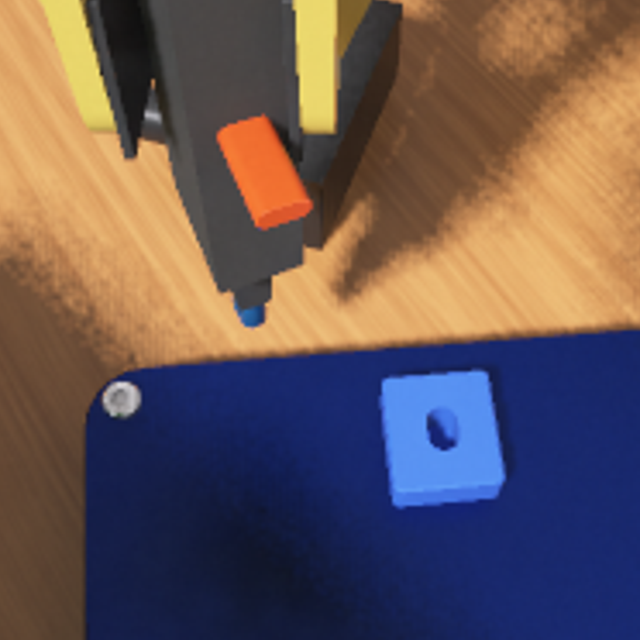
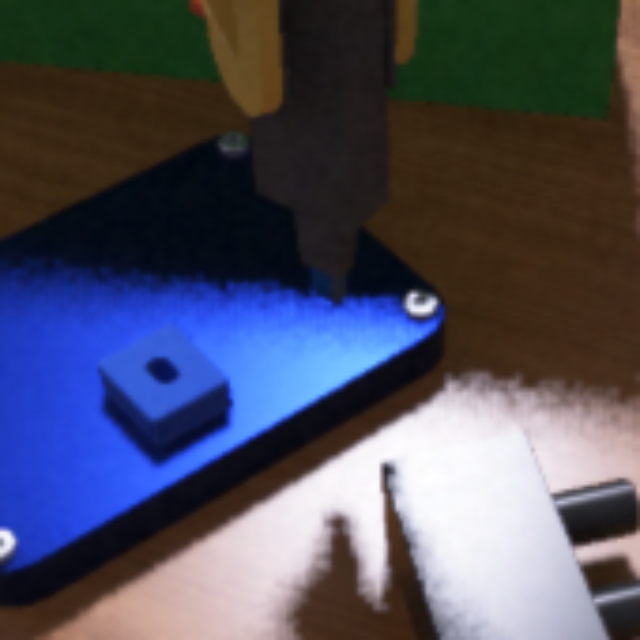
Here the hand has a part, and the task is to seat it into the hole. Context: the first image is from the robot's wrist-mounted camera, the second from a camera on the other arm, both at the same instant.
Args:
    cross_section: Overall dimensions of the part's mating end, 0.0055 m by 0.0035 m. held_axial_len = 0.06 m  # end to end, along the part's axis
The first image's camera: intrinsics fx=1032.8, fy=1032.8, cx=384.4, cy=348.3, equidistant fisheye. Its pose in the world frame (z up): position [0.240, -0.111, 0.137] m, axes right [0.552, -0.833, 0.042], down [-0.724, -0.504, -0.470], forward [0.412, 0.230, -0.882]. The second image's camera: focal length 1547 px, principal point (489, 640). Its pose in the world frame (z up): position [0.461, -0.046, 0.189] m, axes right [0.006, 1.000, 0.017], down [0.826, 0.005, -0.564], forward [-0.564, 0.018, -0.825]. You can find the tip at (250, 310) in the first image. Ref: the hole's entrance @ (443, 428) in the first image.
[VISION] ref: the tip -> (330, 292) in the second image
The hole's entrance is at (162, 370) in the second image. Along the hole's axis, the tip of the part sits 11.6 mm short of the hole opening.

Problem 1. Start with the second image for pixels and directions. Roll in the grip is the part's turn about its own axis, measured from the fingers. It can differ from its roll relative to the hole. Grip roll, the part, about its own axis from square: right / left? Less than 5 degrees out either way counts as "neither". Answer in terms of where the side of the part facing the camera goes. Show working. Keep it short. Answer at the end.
Across its tip, its midline runs from (315, 285) to (344, 299)
Square in the fingers, that would run from (321, 281) to (339, 303)
So it's rolled about 24° right
So: right
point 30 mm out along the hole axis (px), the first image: (469, 312)
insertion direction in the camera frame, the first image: [-0.04, 0.47, 0.88]
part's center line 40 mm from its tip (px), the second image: (314, 61)
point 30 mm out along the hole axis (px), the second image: (128, 216)
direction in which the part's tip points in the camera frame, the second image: [-0.04, 0.55, 0.83]
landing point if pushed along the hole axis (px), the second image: (335, 348)
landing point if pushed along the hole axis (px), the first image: (256, 354)
